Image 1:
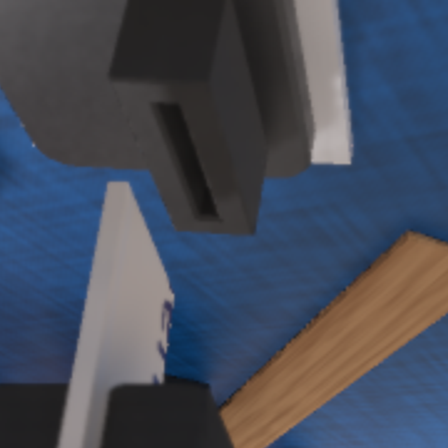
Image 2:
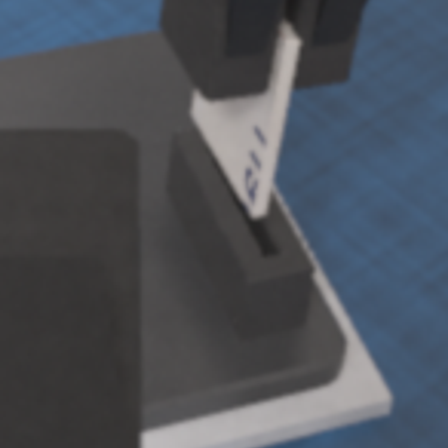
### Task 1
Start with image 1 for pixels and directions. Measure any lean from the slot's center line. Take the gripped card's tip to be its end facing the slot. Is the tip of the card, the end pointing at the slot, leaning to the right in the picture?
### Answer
No

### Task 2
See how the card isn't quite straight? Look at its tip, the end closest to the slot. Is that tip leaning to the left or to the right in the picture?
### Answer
Left

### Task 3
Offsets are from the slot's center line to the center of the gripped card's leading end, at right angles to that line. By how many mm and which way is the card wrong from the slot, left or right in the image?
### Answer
3.3 mm left

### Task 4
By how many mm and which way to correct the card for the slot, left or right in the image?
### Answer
3.3 mm right

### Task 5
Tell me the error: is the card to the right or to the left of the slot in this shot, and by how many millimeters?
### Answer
To the left, 3.3 millimeters

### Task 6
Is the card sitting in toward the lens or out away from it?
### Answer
out

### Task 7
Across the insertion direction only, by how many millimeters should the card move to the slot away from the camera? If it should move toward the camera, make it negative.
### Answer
-2.6 mm

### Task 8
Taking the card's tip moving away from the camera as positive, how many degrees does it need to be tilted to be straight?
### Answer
-4.9°
